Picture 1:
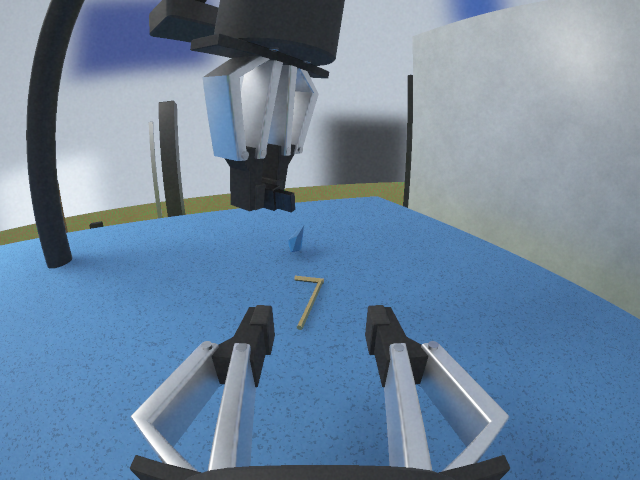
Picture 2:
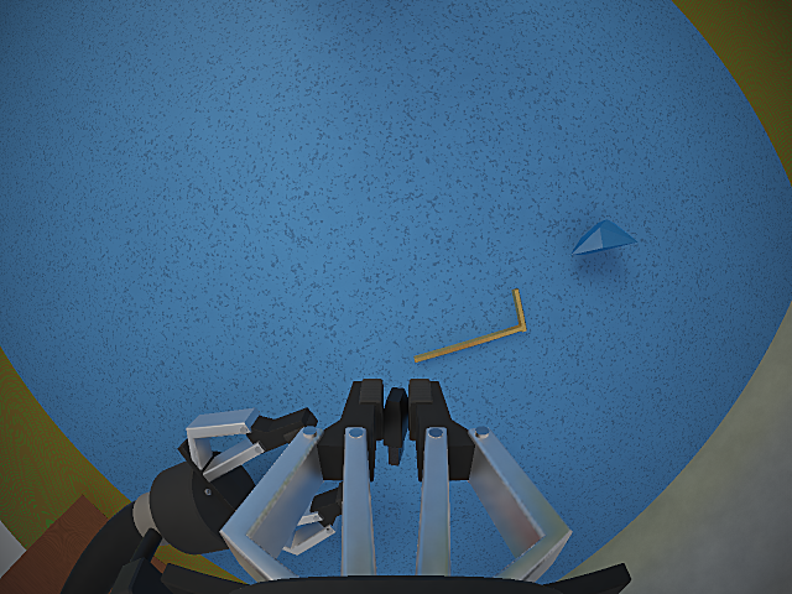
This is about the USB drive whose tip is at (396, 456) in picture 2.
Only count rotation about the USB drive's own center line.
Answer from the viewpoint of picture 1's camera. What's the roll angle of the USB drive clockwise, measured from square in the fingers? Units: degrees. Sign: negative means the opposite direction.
-13
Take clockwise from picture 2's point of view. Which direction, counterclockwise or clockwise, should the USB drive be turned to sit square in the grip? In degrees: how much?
counterclockwise, 13°
